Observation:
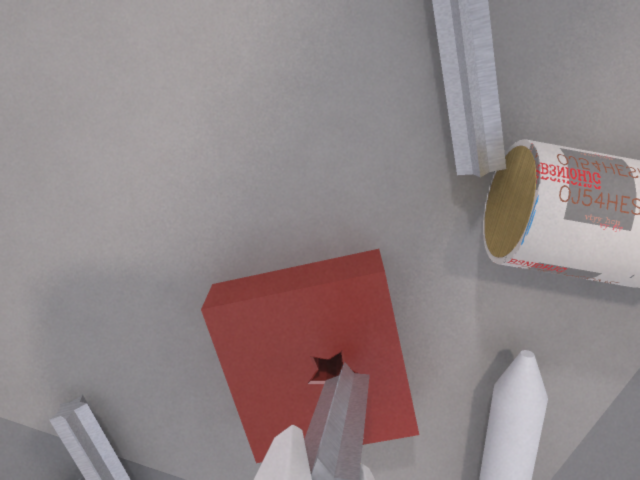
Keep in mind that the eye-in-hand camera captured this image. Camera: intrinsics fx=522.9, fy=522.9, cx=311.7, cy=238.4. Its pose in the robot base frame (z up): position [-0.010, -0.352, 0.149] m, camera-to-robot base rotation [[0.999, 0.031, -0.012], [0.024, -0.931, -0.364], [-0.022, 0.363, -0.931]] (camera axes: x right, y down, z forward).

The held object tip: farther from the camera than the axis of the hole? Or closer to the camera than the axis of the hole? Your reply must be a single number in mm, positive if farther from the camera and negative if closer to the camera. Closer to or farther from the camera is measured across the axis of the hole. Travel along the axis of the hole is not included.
-1

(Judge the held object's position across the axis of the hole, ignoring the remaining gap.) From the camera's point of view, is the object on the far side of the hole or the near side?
The near side

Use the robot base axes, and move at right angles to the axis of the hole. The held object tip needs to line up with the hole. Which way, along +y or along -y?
-y

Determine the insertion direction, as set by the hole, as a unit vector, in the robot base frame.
[0.00, 0.00, -1.00]

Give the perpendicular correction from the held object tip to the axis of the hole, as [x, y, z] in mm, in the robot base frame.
[-4.8, -1.4, 0.0]

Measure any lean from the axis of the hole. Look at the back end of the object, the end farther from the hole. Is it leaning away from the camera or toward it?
Toward it

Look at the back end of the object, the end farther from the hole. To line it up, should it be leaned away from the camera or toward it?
Away

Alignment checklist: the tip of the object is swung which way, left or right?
right

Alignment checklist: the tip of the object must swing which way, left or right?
left

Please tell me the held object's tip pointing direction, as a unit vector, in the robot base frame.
[0.13, -0.31, -0.94]

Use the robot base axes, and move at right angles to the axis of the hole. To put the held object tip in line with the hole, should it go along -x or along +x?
-x

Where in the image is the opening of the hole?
(331, 371)

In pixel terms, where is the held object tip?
(348, 384)

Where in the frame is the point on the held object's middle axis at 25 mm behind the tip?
(341, 418)

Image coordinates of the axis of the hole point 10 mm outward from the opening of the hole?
(332, 393)

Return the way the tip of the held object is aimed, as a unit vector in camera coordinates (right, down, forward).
[0.14, -0.05, 0.99]

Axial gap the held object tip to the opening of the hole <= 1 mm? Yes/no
no

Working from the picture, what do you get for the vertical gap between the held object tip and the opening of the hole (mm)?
8

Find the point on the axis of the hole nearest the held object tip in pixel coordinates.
(332, 388)

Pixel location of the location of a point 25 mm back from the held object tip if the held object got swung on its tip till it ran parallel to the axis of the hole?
(353, 448)

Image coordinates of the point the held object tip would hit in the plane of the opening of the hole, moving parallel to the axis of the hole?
(347, 368)

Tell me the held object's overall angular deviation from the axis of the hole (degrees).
20
